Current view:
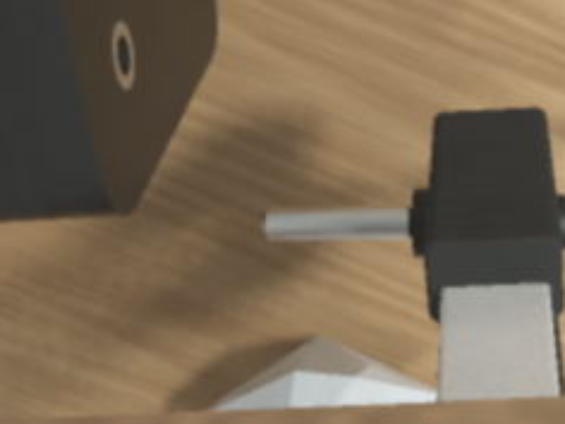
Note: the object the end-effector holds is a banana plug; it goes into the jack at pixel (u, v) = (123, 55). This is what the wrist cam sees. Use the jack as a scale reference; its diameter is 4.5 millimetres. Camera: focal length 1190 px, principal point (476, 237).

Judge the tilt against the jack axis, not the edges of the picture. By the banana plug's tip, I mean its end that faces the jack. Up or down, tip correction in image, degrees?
Down 2°
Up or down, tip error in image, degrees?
Up 2°
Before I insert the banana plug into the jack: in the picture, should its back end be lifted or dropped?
Lifted
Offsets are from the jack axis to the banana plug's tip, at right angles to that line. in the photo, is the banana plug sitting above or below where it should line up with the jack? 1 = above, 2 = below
2
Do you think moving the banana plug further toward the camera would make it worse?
No
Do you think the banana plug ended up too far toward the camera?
No
